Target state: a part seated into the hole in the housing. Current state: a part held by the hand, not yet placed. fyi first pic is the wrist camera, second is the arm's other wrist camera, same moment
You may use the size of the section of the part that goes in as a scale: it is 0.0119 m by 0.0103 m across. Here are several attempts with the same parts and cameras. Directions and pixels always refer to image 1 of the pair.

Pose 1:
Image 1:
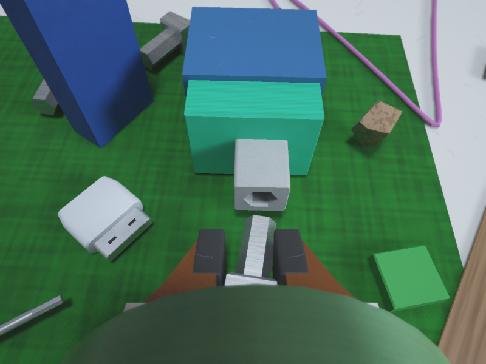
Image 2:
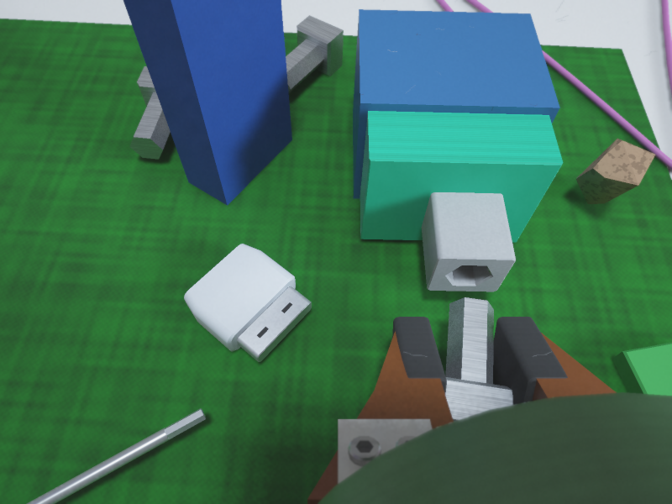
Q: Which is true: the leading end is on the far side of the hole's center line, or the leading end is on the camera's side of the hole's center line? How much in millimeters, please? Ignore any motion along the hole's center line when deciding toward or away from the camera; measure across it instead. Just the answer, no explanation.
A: 1.6 mm to the far side

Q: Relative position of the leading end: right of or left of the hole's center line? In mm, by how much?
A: 0.1 mm left

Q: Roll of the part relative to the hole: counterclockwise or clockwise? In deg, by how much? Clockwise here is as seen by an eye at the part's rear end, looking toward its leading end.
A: 1.2 degrees counterclockwise

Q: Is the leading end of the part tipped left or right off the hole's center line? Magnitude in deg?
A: 8.4 degrees right
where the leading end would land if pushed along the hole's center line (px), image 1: (260, 201)

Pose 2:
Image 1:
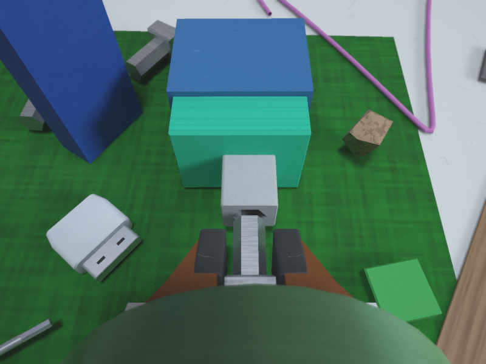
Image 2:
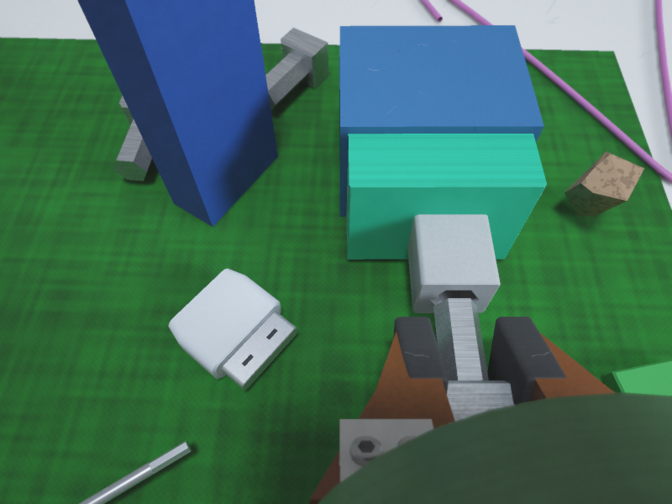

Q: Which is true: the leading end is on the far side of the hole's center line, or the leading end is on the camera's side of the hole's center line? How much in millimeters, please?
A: 0.0 mm

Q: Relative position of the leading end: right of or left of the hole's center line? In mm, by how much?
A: 0.0 mm

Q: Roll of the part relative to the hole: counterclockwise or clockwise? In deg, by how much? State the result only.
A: 0.0 degrees

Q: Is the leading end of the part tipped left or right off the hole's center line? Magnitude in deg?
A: 0.0 degrees
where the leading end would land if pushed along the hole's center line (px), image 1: (249, 216)

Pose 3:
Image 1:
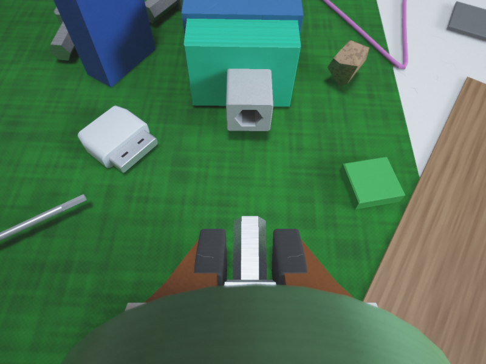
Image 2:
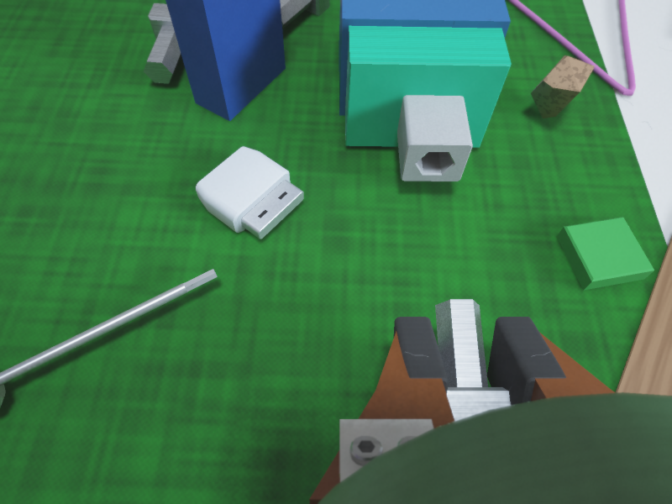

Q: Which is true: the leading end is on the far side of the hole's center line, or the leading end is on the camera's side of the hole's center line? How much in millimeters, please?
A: 5.0 mm to the camera's side

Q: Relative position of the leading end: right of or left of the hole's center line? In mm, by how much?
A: 0.1 mm left

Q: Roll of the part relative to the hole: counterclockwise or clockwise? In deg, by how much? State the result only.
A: 1.3 degrees counterclockwise

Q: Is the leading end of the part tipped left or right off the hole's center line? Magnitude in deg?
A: 0.5 degrees right
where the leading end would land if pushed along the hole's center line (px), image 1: (248, 111)

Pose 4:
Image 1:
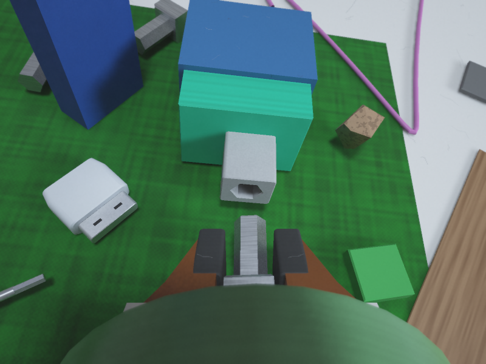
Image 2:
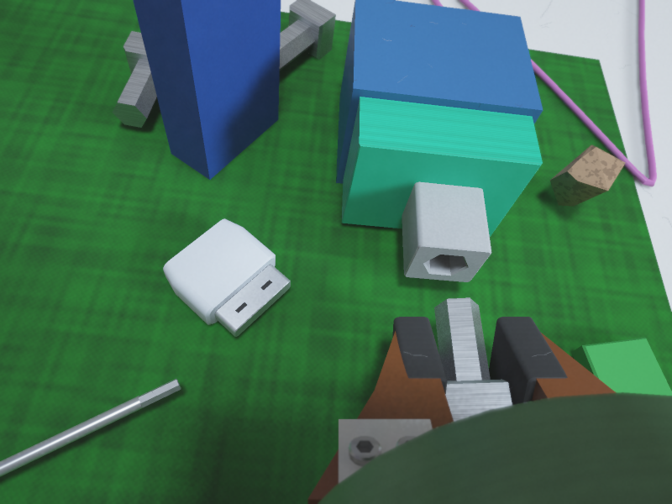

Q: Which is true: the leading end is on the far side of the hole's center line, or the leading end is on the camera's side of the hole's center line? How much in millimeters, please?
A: 1.2 mm to the camera's side

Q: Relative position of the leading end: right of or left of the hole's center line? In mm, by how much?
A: 1.6 mm right

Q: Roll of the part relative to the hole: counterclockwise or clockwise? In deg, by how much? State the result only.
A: 12.9 degrees counterclockwise

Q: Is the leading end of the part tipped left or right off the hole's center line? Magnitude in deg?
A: 2.0 degrees left
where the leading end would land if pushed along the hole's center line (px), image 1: (250, 190)

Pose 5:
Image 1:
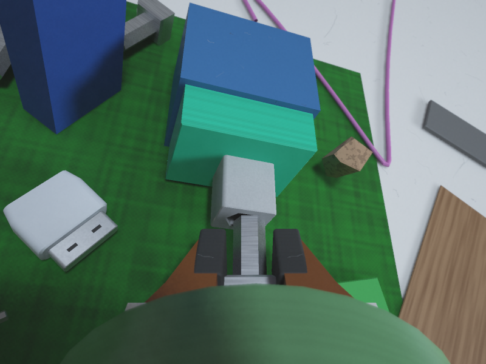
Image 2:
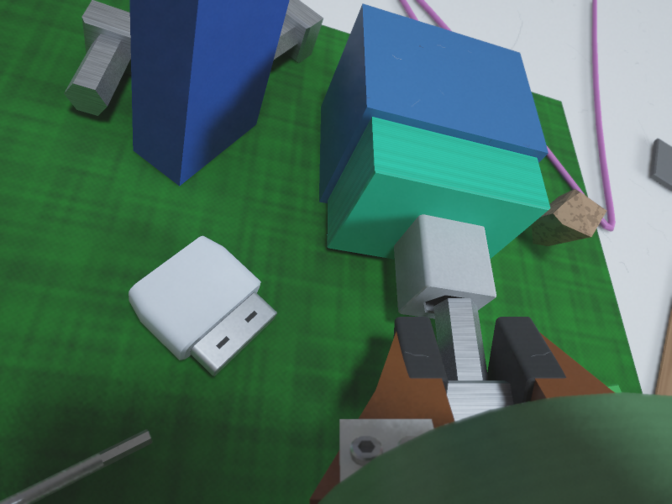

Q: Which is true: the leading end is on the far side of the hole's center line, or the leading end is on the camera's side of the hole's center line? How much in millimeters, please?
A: 0.2 mm to the far side

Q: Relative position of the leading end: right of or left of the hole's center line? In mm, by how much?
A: 2.6 mm right

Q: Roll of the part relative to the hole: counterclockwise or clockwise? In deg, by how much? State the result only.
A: 18.5 degrees counterclockwise

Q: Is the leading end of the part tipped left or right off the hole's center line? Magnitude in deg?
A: 0.0 degrees
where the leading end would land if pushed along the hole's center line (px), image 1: (249, 220)
